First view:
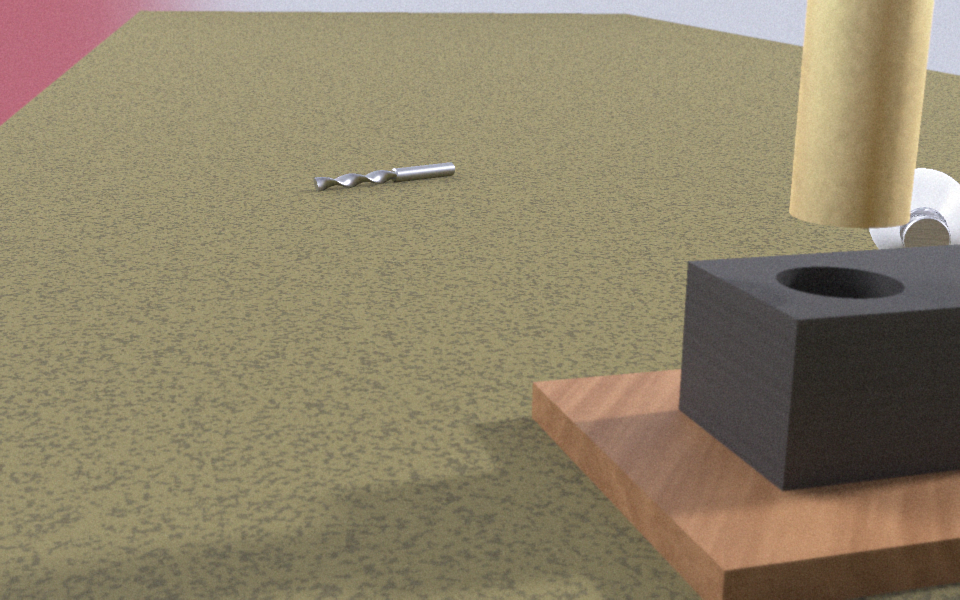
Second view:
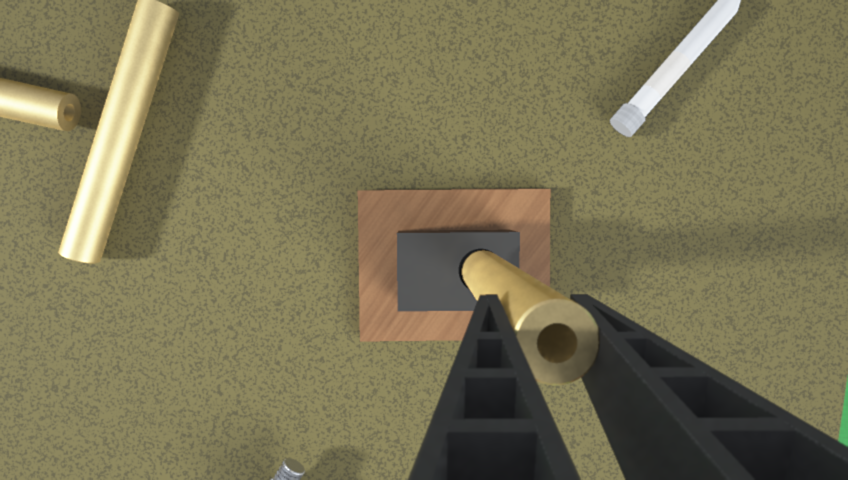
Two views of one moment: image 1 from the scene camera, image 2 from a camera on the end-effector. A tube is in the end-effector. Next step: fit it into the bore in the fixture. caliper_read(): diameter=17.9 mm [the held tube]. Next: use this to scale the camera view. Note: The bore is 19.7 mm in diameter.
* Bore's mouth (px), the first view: [839, 281]
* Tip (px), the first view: [848, 215]
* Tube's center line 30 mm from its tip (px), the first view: [868, 17]
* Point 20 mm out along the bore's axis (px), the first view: [851, 155]
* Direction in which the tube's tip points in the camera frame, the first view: [-0.02, 0.96, 0.28]
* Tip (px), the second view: [483, 271]
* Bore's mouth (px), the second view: [480, 270]
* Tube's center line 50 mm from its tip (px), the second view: [500, 288]
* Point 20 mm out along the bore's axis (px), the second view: [486, 276]
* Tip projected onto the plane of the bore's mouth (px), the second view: [480, 268]
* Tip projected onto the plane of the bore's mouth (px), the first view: [842, 283]
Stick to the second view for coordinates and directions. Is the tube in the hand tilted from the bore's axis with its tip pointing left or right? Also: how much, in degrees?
0°
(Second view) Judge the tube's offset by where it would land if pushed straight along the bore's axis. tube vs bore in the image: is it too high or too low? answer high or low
high
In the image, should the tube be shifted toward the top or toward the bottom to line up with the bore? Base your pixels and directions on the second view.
Toward the bottom
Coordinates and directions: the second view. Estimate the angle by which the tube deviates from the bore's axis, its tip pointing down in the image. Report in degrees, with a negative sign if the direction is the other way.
0
